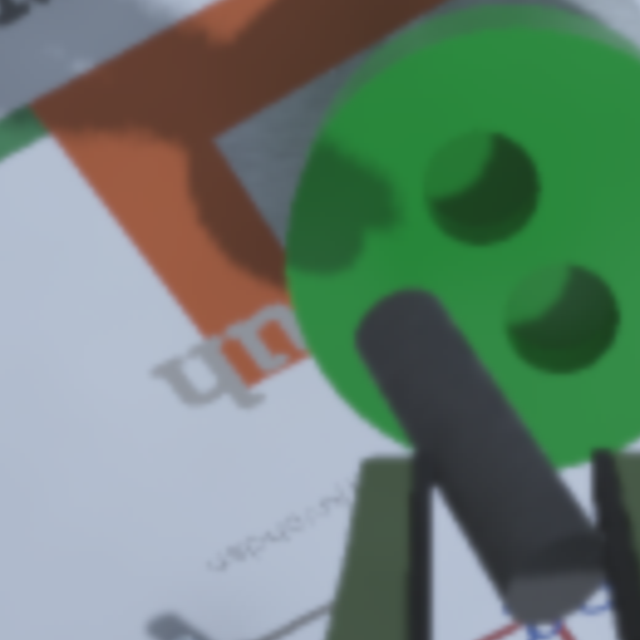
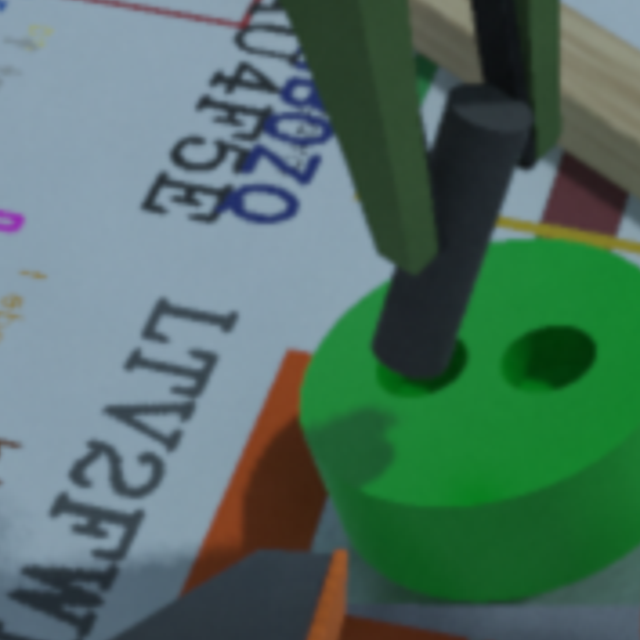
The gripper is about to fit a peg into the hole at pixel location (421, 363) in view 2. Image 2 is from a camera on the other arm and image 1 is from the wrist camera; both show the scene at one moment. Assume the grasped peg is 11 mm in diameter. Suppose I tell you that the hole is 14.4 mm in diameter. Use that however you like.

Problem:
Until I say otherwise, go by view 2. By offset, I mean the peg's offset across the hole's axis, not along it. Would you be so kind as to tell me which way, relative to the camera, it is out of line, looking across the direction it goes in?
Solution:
Toward the camera

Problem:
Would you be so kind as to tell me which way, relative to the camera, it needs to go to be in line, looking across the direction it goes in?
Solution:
Away from the camera

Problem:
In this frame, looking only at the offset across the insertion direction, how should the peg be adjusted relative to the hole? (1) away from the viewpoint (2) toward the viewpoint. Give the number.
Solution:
1

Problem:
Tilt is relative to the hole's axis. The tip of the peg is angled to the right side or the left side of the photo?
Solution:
It is angled to the left side.

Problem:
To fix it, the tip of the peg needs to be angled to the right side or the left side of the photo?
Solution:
It needs to be angled to the right side.
